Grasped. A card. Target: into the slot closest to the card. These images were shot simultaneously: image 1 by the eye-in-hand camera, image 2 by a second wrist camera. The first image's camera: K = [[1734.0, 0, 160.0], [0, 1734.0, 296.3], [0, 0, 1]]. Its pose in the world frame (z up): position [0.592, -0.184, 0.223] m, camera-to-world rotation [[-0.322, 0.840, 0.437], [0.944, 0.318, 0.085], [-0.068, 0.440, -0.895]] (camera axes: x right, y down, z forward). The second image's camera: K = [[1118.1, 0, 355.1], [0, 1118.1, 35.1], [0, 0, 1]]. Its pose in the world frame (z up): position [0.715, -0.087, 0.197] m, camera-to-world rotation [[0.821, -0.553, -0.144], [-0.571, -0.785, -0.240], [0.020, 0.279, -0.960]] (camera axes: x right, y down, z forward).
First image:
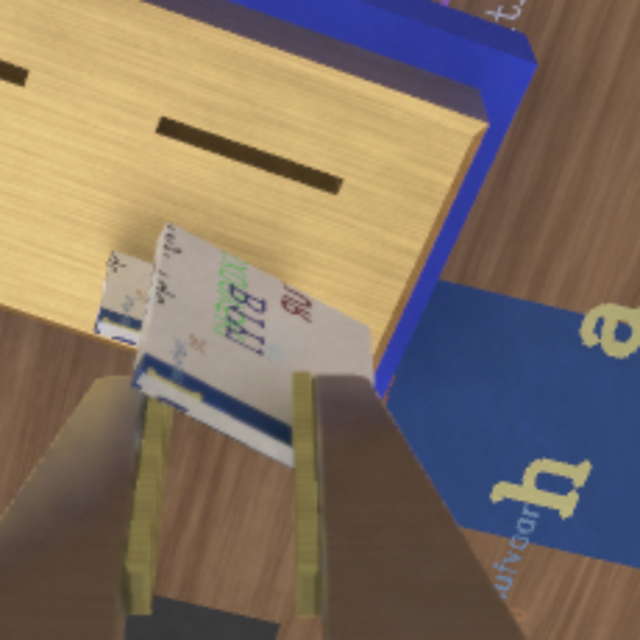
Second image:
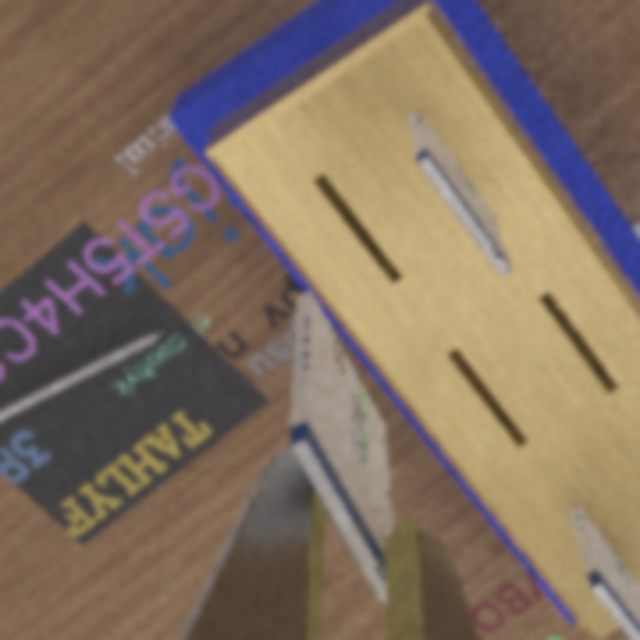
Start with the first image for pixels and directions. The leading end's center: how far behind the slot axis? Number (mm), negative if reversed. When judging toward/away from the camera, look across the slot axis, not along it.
-2.2
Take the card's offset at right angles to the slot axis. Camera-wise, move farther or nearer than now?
Farther
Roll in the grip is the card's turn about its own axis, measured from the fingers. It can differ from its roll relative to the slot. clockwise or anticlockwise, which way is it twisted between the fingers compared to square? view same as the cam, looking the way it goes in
clockwise
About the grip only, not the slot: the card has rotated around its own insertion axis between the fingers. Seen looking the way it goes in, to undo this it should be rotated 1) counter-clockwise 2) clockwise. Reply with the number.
1
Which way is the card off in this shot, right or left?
It's off to the right.
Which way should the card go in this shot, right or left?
It should go left.
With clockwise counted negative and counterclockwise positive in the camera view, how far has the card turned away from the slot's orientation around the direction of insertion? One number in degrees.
-9°
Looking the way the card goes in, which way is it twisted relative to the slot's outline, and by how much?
Clockwise, 9°
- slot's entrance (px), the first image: x=249, y=155
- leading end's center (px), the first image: x=265, y=282
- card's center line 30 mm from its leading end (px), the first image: x=258, y=428
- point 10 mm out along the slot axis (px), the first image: x=248, y=186
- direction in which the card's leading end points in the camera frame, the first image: [0.07, -0.44, 0.90]
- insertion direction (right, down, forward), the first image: [0.07, -0.44, 0.90]
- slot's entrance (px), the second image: x=358, y=229
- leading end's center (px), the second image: x=342, y=362
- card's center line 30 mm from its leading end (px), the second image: x=345, y=512
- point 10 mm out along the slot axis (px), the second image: x=359, y=256
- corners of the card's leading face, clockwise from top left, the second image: x=296, y=296, x=310, y=290, x=385, y=425, x=372, y=431
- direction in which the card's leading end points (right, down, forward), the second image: [-0.02, -0.28, 0.96]
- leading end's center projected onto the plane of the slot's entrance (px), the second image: x=340, y=231
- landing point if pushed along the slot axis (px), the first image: x=269, y=140
